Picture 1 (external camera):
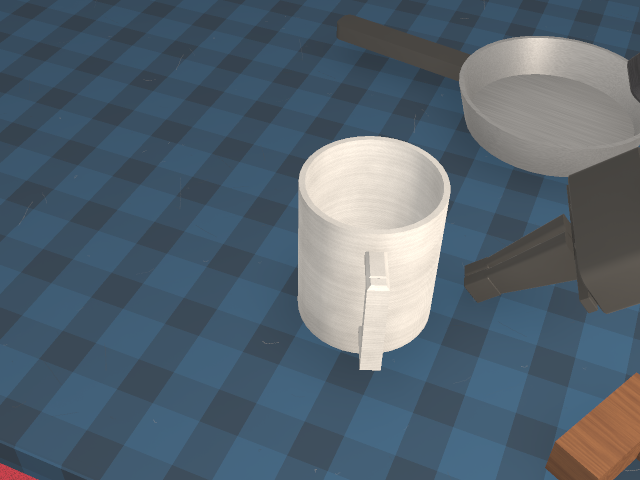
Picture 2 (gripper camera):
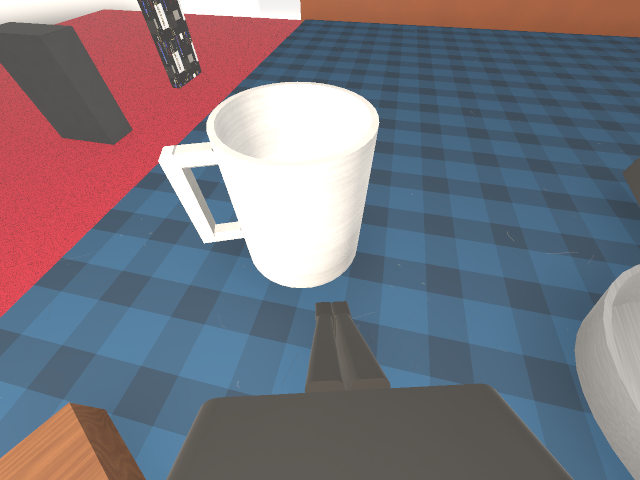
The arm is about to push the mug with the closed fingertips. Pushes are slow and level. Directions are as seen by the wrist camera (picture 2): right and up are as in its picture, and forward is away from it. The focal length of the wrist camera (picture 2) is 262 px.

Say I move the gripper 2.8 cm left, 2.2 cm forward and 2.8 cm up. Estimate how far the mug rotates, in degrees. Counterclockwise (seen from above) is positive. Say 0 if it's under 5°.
-11
